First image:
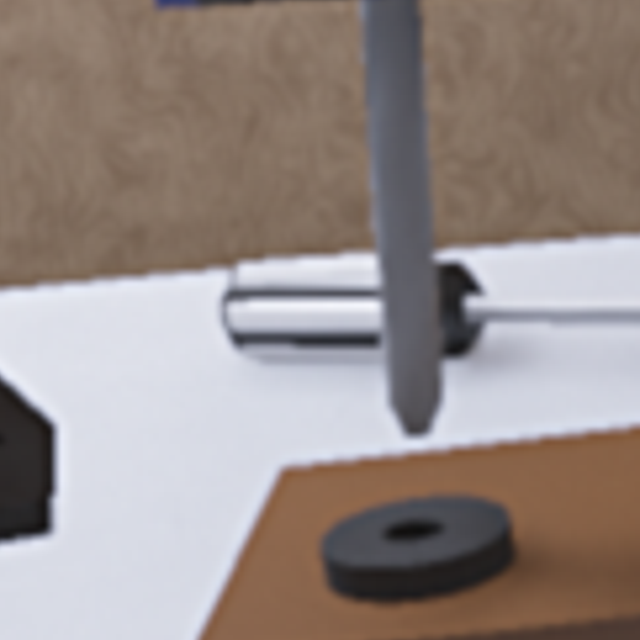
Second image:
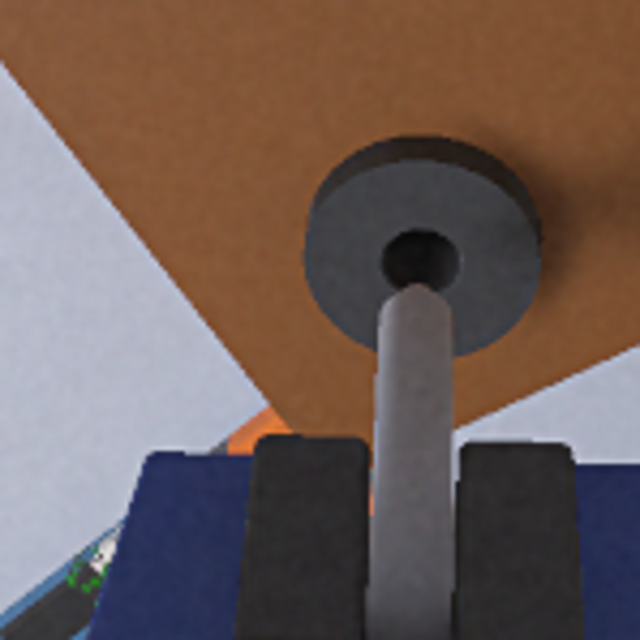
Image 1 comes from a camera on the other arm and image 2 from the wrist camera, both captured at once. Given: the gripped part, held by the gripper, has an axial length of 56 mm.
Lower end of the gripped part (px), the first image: [417, 435]
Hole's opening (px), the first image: [414, 529]
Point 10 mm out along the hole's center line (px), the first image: [395, 409]
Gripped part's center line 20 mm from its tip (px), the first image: [401, 182]
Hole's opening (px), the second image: [421, 263]
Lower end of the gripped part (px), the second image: [417, 299]
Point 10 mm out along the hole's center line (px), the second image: [413, 353]
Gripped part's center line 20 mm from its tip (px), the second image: [412, 474]
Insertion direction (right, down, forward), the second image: [0.05, -0.66, 0.75]
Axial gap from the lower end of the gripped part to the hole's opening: 0.007 m
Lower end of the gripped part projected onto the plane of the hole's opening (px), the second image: [423, 237]
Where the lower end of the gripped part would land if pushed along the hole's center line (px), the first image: [430, 520]

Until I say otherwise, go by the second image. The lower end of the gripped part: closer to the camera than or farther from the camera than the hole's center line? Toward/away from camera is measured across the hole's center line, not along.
Closer

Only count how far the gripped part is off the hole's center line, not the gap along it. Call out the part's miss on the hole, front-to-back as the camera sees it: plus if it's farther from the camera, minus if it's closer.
-2 mm

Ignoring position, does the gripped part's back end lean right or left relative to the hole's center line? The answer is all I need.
Right

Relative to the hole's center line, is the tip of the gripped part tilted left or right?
Left

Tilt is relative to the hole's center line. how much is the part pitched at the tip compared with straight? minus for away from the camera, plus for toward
-5°

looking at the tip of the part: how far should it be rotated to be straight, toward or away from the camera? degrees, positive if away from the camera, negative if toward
-5°
